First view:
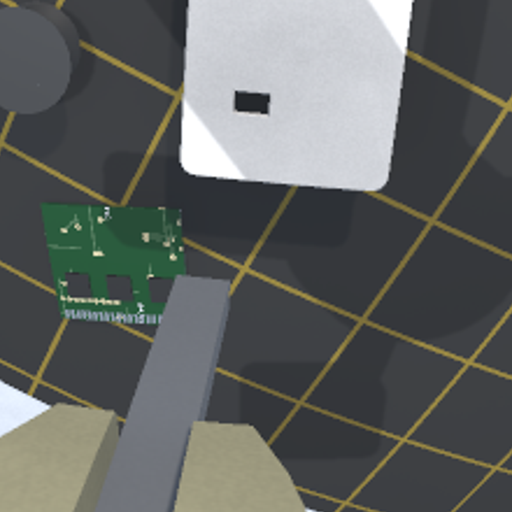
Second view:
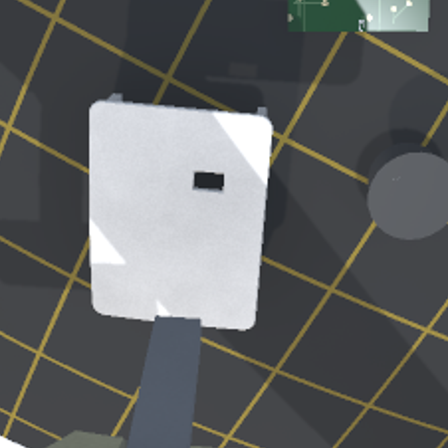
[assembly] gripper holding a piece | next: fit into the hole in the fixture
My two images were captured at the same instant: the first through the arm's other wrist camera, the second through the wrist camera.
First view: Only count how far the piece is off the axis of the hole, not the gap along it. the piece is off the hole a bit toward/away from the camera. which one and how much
away, 3 mm
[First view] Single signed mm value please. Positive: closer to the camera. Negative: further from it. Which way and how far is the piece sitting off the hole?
-3
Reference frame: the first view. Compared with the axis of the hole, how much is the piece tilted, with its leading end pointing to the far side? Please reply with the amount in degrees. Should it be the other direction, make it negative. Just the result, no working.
1
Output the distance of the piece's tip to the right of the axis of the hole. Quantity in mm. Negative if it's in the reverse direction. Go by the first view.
-1
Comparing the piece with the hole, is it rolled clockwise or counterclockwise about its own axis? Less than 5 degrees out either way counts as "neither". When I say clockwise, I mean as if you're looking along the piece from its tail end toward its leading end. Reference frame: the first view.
neither
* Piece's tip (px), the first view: (203, 291)
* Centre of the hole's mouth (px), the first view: (251, 103)
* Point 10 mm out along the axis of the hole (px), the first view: (248, 118)
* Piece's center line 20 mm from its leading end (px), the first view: (181, 369)
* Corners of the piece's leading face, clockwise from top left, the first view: (176, 274), (230, 280), (229, 307), (176, 301)
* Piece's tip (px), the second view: (178, 328)
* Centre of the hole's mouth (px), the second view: (208, 181)
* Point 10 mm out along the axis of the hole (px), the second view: (205, 194)
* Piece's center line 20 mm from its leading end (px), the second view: (167, 398)
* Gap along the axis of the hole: 80 mm
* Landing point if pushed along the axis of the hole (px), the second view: (214, 174)
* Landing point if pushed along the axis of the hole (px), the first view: (244, 112)
